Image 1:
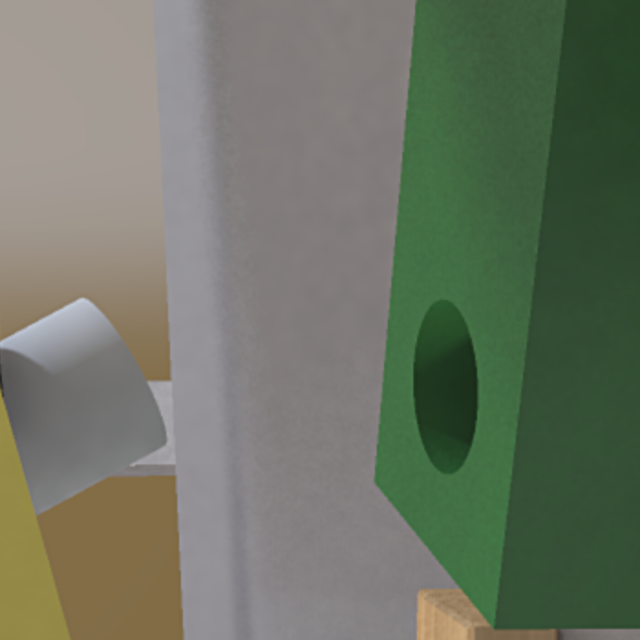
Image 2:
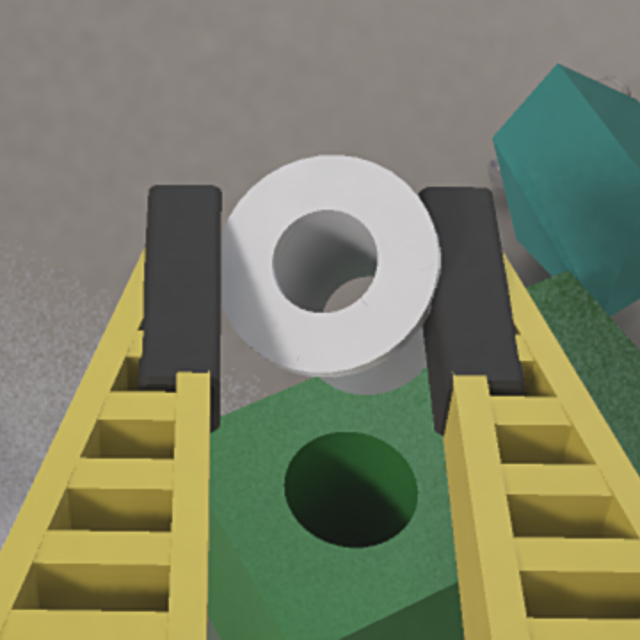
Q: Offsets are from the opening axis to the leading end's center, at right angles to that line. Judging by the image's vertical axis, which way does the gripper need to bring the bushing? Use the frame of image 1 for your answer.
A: Down
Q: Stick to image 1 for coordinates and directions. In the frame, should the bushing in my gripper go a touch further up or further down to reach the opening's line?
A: down
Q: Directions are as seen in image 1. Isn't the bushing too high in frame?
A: Yes
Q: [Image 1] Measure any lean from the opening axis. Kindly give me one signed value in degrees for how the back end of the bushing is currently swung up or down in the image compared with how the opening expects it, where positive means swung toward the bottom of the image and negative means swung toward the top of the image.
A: +27.4°
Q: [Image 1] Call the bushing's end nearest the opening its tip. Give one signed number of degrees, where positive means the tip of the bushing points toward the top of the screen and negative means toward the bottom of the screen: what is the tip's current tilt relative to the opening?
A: 27.4
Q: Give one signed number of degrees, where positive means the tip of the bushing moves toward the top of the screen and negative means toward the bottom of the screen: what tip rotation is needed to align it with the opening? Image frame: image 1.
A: -27.4
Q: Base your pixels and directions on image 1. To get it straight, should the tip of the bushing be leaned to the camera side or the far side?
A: Lean it 4.0° to the camera side.
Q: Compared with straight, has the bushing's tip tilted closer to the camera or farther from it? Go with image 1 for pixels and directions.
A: Farther from the camera.
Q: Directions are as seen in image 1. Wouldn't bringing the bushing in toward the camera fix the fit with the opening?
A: Yes
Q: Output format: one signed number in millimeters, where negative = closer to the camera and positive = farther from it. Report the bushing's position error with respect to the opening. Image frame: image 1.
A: 2
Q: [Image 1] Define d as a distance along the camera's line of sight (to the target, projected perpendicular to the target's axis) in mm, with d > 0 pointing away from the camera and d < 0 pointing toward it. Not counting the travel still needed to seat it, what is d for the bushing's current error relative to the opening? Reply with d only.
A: 2
